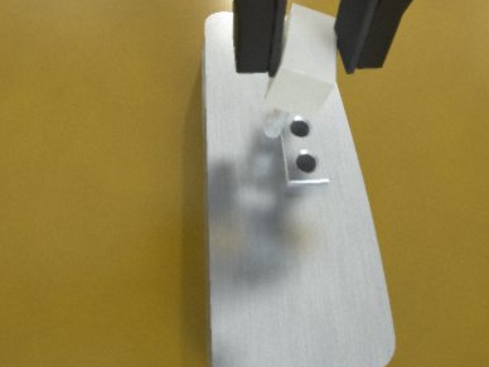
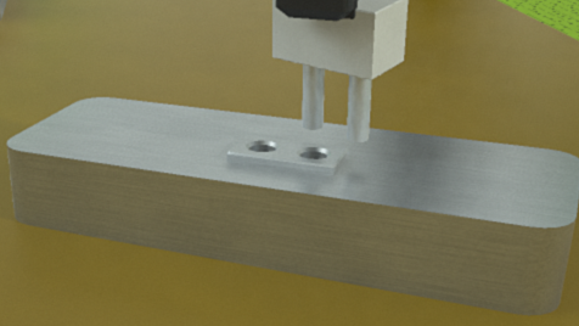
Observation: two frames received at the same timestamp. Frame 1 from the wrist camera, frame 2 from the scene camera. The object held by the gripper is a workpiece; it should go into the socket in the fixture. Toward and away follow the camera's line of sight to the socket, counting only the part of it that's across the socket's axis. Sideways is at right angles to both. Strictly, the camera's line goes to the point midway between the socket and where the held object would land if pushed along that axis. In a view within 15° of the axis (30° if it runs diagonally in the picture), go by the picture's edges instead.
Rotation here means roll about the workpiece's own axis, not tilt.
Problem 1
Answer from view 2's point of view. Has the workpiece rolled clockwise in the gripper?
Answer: yes
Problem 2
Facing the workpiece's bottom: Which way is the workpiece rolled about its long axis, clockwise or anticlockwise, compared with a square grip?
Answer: anticlockwise
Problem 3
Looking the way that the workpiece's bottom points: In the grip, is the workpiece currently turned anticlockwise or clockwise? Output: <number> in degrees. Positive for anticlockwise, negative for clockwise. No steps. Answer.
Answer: -17
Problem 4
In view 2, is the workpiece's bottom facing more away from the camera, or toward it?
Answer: away
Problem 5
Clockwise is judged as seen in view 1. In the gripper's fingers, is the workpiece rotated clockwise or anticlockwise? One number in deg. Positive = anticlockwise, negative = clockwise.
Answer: -17
